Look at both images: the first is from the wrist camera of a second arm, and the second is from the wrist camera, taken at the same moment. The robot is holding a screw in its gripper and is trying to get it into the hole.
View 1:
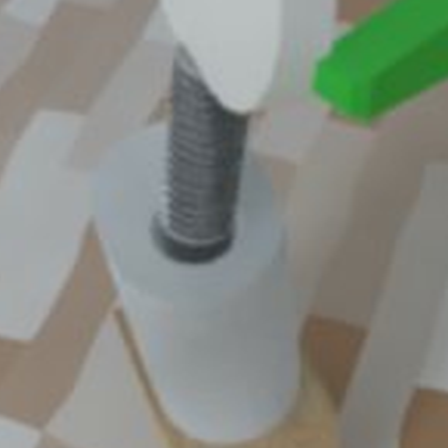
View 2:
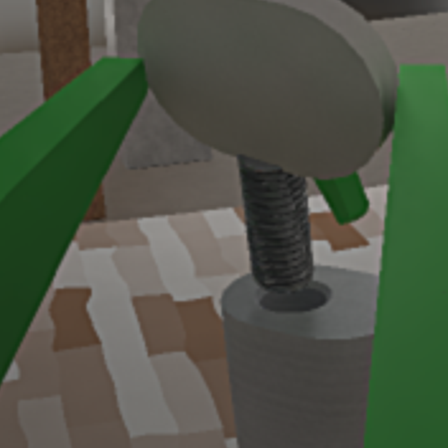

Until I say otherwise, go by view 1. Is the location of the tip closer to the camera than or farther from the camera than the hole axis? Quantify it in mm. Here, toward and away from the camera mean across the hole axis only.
Closer, 2 mm
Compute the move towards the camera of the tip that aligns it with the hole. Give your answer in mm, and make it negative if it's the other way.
-2
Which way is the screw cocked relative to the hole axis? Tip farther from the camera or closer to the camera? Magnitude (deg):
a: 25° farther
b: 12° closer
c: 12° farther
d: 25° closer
b
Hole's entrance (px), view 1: (197, 226)
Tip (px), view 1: (196, 220)
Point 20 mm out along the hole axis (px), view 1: (176, 127)
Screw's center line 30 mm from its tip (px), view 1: (221, 18)
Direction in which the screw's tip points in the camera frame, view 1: [-0.19, 0.70, 0.69]
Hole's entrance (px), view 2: (292, 295)
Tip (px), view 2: (283, 274)
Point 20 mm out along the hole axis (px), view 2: (284, 180)
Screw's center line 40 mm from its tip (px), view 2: (262, 62)
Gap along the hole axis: 3 mm
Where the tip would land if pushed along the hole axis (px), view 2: (284, 292)
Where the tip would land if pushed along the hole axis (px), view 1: (200, 236)
